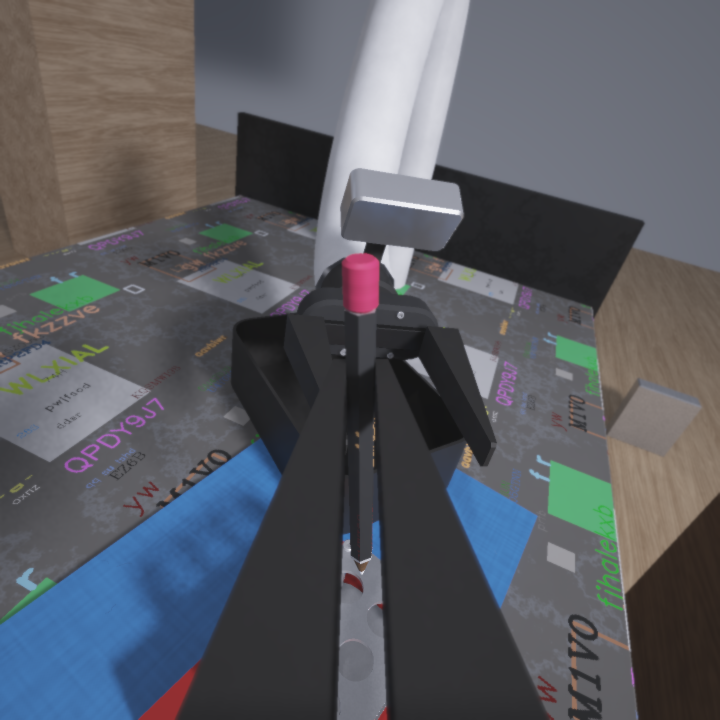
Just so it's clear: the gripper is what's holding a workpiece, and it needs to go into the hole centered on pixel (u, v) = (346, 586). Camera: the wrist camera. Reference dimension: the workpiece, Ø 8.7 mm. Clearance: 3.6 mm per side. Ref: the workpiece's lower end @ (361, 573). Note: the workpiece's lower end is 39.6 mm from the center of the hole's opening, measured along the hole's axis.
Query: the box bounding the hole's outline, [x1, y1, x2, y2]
[329, 570, 363, 603]

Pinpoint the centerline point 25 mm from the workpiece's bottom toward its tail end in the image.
(361, 532)

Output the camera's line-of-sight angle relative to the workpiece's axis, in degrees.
31

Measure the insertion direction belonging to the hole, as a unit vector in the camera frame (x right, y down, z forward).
[-0.18, 0.82, 0.55]

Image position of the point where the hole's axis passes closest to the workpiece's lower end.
(362, 534)

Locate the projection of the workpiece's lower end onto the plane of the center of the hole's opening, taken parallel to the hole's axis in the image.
(344, 625)

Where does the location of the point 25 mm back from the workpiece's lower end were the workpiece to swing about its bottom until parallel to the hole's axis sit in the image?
(374, 534)

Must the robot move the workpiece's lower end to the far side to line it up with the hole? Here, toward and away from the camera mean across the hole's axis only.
yes

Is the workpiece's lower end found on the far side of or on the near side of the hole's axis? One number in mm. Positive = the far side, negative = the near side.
-16.7

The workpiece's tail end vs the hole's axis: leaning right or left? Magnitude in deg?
10 degrees left

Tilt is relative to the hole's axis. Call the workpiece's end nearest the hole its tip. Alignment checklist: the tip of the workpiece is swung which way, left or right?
right
